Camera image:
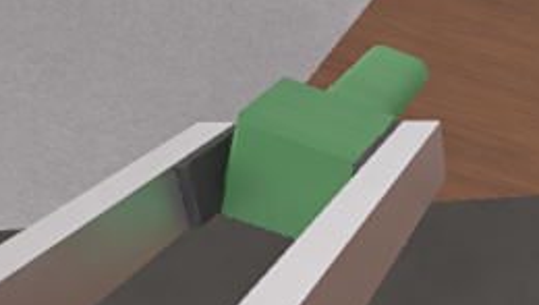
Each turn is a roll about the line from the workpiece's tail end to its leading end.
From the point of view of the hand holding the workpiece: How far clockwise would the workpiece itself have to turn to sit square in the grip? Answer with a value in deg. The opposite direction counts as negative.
-23

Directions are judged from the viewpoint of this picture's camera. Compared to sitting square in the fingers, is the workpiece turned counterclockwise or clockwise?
clockwise

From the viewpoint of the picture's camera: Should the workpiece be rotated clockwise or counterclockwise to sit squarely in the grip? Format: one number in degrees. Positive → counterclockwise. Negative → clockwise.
23

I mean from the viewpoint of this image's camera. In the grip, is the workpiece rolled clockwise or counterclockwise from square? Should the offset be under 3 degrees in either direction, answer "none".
clockwise
